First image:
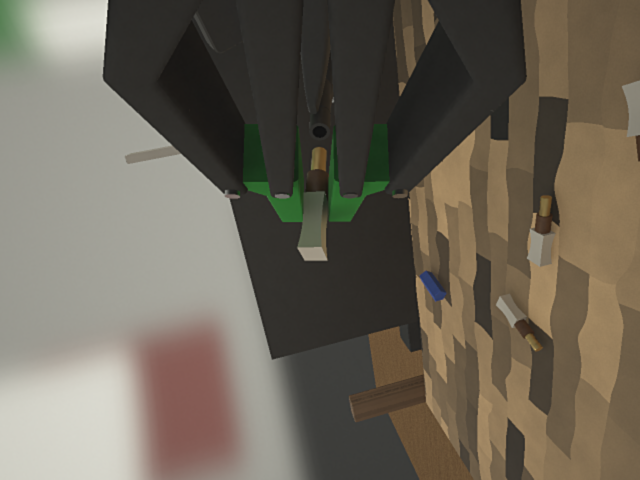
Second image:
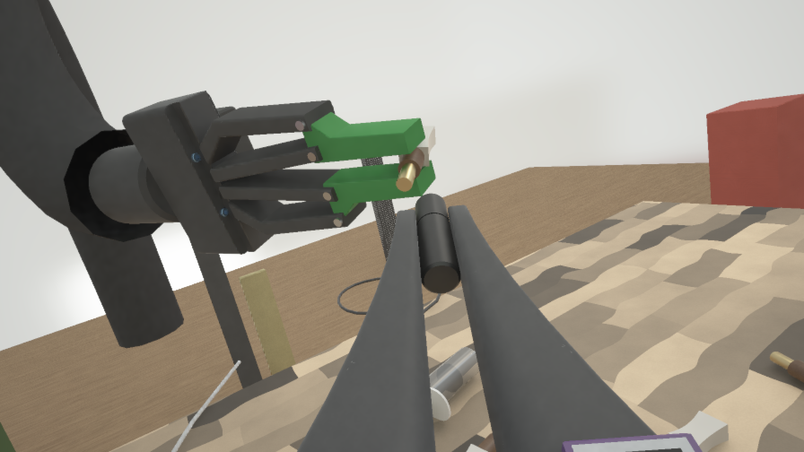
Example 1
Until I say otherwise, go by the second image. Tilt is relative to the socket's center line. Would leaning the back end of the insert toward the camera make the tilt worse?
Yes

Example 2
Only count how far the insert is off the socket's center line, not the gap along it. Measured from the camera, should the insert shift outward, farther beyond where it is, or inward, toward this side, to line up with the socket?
Inward

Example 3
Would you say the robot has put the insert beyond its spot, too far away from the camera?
Yes

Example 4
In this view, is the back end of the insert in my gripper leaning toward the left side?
No

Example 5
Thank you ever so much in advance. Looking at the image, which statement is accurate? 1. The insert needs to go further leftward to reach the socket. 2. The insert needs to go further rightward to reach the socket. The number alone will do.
2

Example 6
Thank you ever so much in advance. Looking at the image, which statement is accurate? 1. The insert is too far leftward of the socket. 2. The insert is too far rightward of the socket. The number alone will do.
1

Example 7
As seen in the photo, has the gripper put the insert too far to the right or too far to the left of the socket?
It has put it too far to the left.
